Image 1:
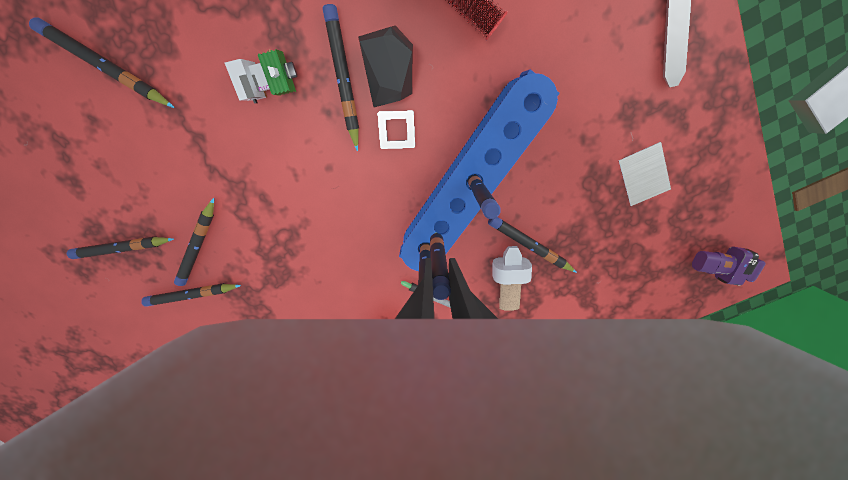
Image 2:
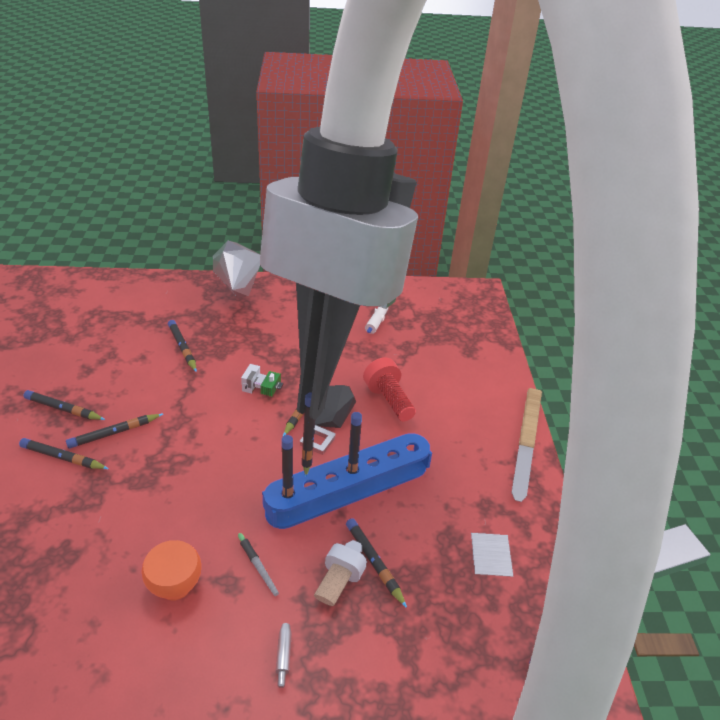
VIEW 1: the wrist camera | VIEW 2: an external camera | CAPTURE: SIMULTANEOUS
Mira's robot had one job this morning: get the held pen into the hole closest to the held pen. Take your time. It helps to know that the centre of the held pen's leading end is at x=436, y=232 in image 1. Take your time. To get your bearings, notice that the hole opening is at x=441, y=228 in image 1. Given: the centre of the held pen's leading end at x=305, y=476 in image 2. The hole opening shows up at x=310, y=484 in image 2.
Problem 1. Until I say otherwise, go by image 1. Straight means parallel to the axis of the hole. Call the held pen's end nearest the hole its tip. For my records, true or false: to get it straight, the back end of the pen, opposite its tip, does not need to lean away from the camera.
False
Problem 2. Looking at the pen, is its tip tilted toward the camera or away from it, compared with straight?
away
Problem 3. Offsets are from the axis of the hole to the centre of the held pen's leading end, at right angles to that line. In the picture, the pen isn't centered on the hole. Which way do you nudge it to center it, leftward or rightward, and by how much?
Rightward, 4.2 mm
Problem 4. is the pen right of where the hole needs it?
no
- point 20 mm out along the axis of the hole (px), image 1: x=442, y=238
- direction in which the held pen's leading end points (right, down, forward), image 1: [0.00, -0.31, 0.95]
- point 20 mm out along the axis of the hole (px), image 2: x=310, y=469
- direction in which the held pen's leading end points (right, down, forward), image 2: [-0.09, 0.79, 0.60]
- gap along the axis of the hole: 8.5 mm
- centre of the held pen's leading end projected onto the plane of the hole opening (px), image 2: x=305, y=483
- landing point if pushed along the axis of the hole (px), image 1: x=435, y=228
